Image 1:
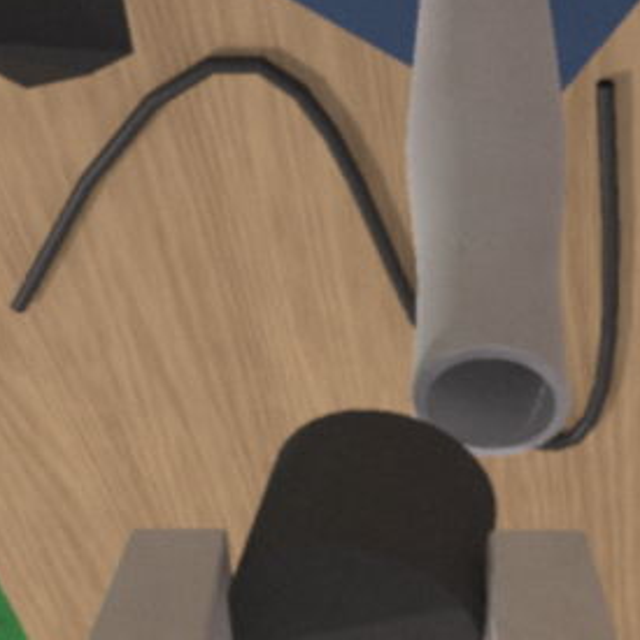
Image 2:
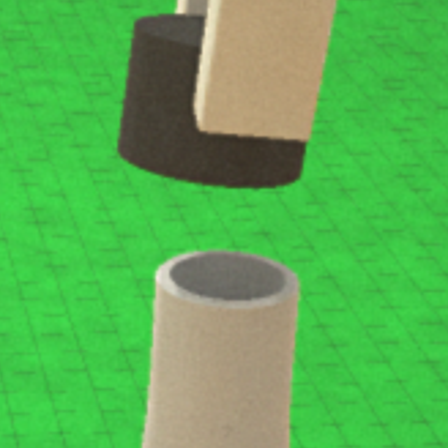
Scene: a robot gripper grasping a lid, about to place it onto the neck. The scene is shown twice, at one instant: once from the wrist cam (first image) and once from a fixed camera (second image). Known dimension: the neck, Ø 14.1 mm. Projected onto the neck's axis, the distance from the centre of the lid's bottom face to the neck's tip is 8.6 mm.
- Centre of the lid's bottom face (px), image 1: (383, 494)
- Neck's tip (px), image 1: (490, 404)
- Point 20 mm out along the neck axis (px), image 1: (493, 618)
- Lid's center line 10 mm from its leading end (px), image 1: (359, 597)
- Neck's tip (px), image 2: (228, 276)
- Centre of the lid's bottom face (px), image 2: (208, 163)
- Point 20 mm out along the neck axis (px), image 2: (241, 83)
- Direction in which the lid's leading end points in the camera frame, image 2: [-0.11, 0.95, 0.29]
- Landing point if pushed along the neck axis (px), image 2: (203, 242)
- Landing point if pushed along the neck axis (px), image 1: (390, 413)
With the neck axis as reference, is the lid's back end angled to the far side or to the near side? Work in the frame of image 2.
Far side
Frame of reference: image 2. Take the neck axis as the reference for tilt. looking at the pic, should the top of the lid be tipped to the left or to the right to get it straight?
left
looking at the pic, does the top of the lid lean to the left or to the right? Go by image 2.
right
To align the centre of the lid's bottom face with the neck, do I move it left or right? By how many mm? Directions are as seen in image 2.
Right, 3 mm
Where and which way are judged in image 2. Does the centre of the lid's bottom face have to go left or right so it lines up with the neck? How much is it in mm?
Right, 3 mm
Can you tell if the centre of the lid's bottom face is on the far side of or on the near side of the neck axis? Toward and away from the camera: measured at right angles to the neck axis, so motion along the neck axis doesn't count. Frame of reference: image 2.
Far side
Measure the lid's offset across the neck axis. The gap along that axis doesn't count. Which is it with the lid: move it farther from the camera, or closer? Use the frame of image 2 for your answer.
Move it closer to the camera, 9 mm.
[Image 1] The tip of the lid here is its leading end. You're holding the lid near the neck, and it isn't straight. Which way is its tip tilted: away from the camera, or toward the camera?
away
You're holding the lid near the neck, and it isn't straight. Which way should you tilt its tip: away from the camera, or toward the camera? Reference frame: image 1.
toward
